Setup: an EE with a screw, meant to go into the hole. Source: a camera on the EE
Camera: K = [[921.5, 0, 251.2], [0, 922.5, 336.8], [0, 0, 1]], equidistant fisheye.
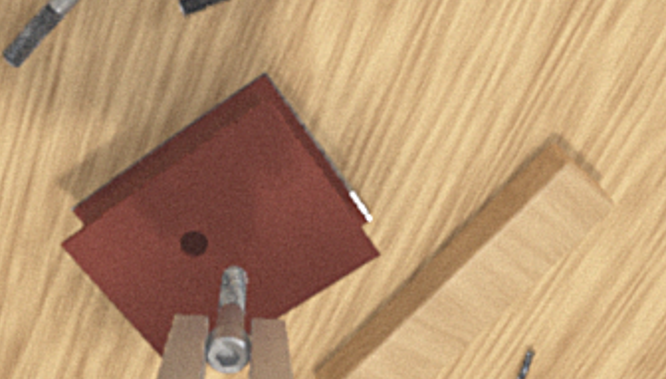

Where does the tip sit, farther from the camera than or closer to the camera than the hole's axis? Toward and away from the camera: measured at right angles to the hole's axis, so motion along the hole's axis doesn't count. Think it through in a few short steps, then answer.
Tip at (234, 276), hole at (193, 243)
Gap along the axis ≈ 6.5 mm
Pushed straight in, it lands at (234, 264)
Its miss has a component of 19.9 px farther from the camera
Scale that way ≈ 3.67 px/mm
Offset = 19.9 / 3.67 = 5.4 mm
=> Farther
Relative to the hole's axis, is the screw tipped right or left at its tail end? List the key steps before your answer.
Tip at (234, 276)
30 mm back along its center line: (228, 343)
If it were straight, that would be at (235, 341)
The difference has a component of 6.9 px left
At about 4.71 px/mm, that's 6.9 / 4.71 = 1.5 mm
Its tail end leans asin(1.5 / 30) = 3° that way, so its tip points right
=> Left
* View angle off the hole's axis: 25°
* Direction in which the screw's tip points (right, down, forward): [0.02, -0.53, 0.85]
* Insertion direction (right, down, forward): [-0.03, -0.52, 0.86]
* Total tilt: 3°
